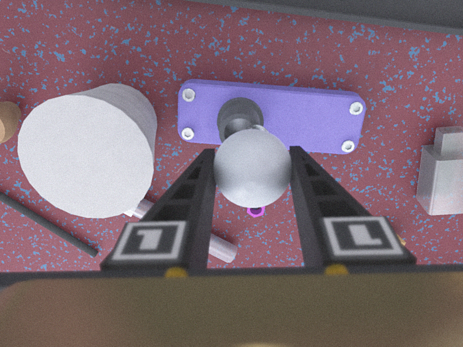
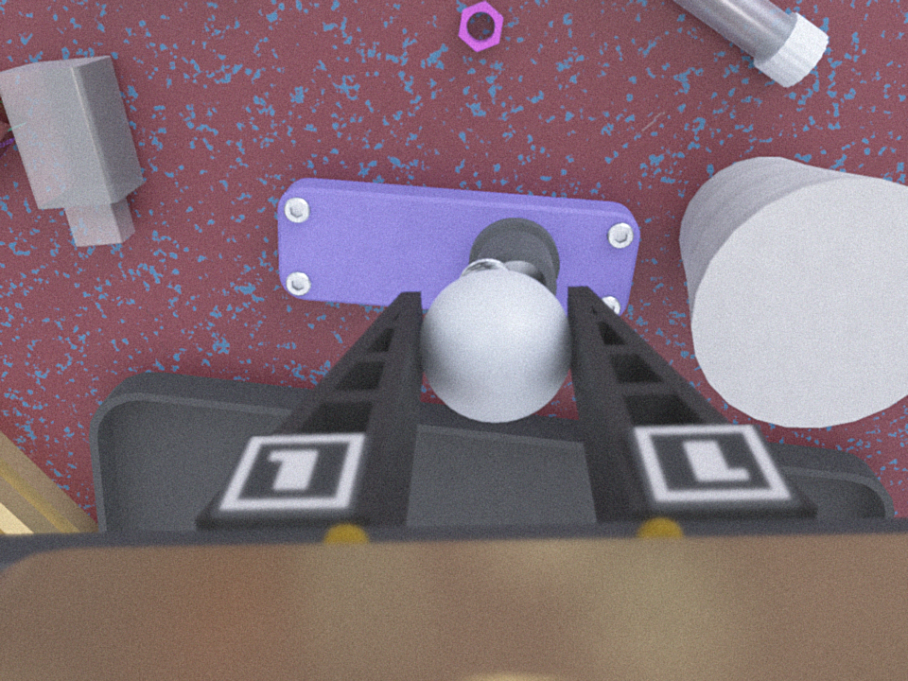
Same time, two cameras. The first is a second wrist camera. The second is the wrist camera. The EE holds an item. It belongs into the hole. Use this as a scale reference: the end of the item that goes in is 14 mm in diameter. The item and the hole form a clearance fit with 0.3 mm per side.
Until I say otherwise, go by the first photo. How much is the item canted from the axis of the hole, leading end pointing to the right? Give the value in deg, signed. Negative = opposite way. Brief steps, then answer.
Leading end at (255, 138)
30 mm back along its center line: (252, 166)
If it were straight, that would be at (256, 166)
The difference has a component of 4.1 px to the left
At about 2.54 px/mm, that's 4.1 / 2.54 = 1.6 mm
Its back end leans asin(1.6 / 30) = 3° that way, so its leading end points to the right
Final answer: 3

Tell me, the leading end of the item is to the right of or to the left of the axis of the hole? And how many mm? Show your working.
Leading end at (255, 138), hole at (239, 133)
Gap along the axis ≈ 1.2 mm
Pushed straight in, it lands at (255, 137)
Its miss has a component of 15.4 px to the right
Scale that way ≈ 2.17 px/mm
Offset = 15.4 / 2.17 = 7.1 mm
Final answer: 7.1 mm right

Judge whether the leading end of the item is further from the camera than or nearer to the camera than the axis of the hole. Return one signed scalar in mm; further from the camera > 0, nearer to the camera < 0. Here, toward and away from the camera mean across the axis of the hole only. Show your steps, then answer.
The first photo: leading end at (255, 138), hole at (239, 133)
The second photo: leading end at (486, 284), hole at (516, 289)
Let g be the gap along the axis, d the offset away from the first photo's camera, and s the offset to the right in the first photo
s ≈ 7.1 mm
In the first photo it looks 1.7 mm out along the axis: 0.36 g + 0.93 d - 0.05 s = 1.7
In the second photo it looks -1.8 mm out along the axis: 0.39 g - 0.91 d - 0.09 s = -1.8
Solving: g = 1.1 mm, d = 1.8 mm
Final answer: 1.8

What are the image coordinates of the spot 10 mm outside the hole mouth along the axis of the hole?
(239, 141)

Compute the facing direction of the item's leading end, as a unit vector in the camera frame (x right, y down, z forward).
[0.08, -0.45, 0.89]

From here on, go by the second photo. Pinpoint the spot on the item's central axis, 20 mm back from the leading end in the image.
(491, 320)

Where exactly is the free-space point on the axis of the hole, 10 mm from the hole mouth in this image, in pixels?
(518, 306)

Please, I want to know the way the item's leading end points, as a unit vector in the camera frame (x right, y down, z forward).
[-0.02, -0.44, 0.90]

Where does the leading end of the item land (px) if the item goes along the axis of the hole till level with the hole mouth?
(486, 282)

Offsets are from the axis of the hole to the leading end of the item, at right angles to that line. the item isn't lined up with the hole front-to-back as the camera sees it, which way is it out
forward, toward the camera

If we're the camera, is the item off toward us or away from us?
toward us
